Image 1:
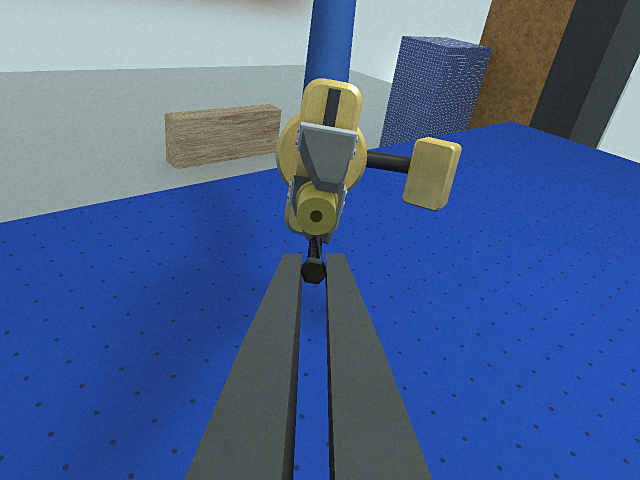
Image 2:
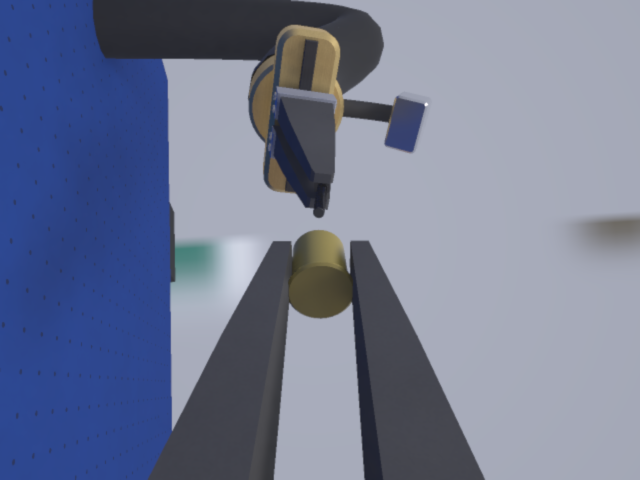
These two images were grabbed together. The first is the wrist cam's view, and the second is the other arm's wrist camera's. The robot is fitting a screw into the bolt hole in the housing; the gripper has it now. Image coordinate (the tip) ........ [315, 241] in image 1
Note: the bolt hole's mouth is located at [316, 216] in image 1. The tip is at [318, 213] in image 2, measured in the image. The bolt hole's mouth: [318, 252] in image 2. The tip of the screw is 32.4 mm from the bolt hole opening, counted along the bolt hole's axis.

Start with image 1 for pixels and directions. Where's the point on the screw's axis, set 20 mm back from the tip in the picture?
[314, 258]
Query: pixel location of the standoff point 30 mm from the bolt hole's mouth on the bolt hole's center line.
[315, 241]
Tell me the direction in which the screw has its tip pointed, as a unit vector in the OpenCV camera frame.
[0.02, -0.30, 0.95]
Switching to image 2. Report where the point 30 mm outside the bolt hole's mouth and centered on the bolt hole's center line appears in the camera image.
[316, 215]
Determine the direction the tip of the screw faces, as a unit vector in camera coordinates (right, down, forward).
[-0.07, 0.47, -0.88]
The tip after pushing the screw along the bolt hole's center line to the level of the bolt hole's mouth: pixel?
[321, 252]
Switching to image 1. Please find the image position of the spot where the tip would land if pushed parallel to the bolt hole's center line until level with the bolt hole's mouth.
[316, 214]
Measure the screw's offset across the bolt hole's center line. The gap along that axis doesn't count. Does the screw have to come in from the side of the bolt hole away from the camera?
No
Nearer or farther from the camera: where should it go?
farther
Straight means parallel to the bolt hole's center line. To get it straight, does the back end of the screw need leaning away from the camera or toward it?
Away from the camera
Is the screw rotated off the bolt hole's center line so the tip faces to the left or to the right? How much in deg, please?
1 degree right
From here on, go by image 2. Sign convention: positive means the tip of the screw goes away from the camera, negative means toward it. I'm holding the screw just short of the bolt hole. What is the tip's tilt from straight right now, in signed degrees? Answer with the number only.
-2
